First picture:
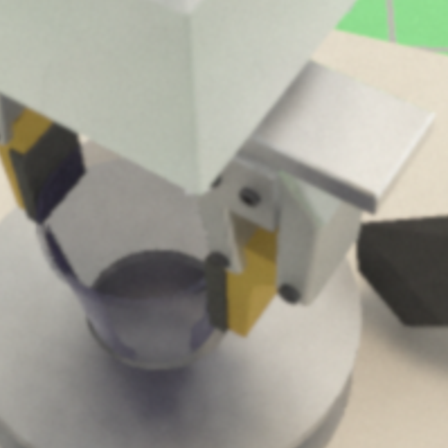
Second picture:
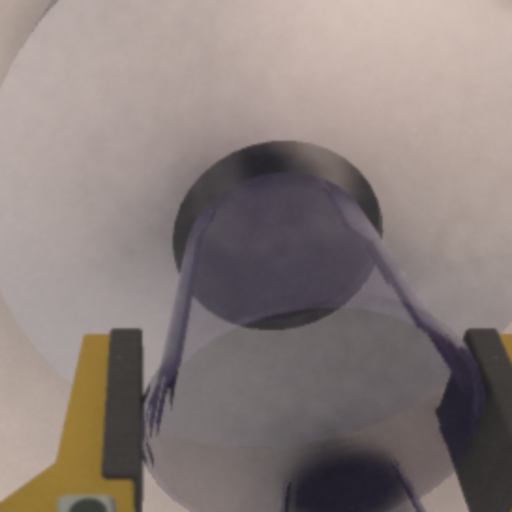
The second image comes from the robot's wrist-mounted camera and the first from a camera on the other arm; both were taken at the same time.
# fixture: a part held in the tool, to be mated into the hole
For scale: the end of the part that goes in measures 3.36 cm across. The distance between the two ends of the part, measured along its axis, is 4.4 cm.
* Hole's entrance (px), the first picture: [158, 306]
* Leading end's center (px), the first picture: [155, 304]
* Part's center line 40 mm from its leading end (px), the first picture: [143, 219]
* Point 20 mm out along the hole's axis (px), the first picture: [156, 258]
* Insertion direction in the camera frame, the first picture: [0.07, 0.71, 0.70]
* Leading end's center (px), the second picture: [277, 255]
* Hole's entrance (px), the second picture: [277, 242]
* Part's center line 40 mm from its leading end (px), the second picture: [305, 414]
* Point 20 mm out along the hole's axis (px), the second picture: [287, 299]
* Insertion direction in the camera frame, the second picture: [0.01, -0.61, 0.79]
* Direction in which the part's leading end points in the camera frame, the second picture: [-0.02, -0.70, 0.71]
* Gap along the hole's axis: 2 mm
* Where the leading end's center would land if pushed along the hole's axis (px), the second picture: [276, 249]
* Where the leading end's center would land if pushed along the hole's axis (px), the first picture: [155, 309]

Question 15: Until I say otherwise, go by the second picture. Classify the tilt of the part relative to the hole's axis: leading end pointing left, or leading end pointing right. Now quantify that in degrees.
Left, 0.2 deg

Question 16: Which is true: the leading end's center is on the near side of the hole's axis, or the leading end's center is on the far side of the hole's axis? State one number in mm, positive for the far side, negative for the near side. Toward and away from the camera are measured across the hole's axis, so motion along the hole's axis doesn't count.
1

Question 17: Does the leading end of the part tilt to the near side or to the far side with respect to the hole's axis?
Near side

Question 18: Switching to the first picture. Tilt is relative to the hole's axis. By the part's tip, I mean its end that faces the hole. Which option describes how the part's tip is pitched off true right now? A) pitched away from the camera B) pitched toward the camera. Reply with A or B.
A

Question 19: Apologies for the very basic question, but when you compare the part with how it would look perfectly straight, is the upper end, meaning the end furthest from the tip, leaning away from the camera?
No

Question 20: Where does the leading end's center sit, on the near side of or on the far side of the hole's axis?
Near side

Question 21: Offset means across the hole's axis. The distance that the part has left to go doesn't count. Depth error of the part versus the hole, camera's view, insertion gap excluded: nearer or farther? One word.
nearer
